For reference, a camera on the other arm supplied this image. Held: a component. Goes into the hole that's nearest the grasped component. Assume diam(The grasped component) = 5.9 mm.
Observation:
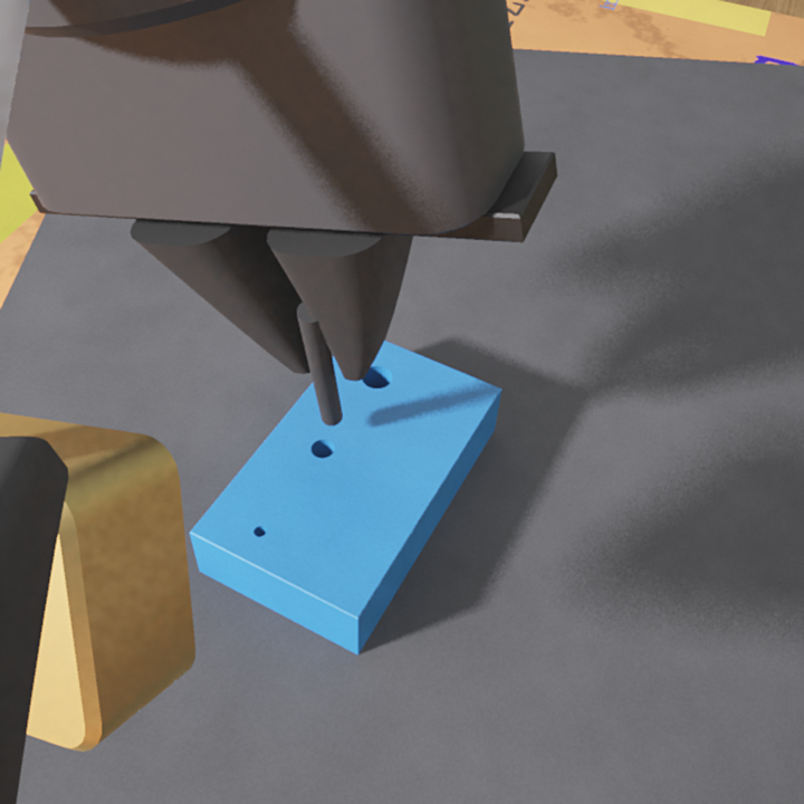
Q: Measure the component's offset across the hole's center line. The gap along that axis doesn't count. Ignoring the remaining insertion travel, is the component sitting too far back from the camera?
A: Yes.
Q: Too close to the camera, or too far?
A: Too far.
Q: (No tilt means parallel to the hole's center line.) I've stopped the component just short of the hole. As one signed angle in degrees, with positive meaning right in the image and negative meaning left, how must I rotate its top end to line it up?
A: 4°
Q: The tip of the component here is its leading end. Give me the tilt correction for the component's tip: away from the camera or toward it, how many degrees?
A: Toward the camera, 14°
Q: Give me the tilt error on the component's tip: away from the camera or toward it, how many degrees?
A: Away from the camera, 14°
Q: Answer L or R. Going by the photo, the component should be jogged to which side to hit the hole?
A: L
